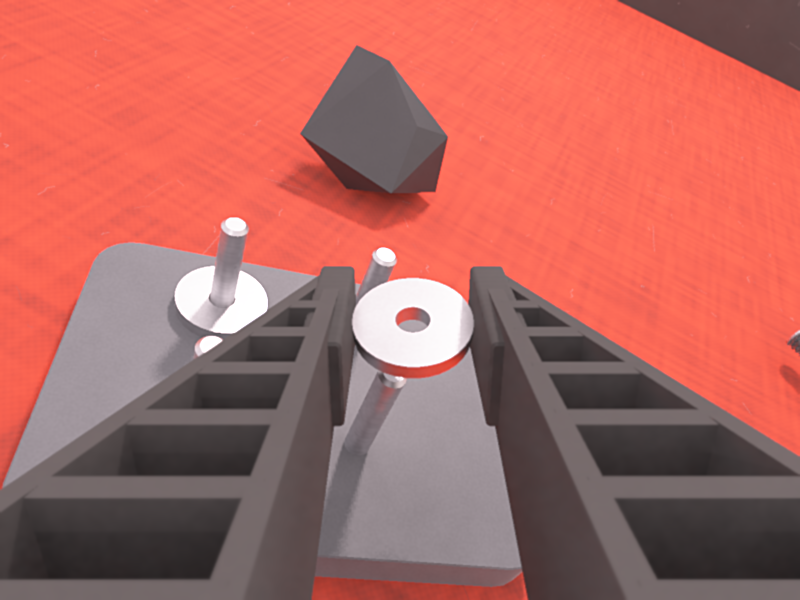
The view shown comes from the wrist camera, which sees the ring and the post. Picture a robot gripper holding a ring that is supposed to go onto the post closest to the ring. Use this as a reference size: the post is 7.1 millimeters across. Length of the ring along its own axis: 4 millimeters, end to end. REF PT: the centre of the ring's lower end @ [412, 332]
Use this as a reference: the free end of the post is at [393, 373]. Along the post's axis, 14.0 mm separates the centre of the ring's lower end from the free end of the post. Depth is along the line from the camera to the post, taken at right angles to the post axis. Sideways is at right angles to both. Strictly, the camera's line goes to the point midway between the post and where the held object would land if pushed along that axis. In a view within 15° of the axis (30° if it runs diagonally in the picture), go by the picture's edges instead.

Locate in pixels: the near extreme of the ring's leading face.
[392, 376]
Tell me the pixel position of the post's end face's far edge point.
[397, 366]
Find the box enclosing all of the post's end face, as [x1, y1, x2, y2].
[383, 364, 403, 382]
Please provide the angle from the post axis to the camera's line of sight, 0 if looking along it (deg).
41°
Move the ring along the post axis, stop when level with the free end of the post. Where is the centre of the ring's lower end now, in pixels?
[393, 370]
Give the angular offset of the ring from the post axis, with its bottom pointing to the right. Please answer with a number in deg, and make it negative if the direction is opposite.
17
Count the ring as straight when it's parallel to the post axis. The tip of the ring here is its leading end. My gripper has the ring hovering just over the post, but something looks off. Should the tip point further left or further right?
Further left.
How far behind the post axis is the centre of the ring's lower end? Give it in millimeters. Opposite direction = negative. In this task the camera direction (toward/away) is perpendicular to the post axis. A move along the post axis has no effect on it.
0.8
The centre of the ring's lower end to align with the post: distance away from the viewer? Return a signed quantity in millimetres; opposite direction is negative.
-0.8
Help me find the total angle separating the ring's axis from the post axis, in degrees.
18°
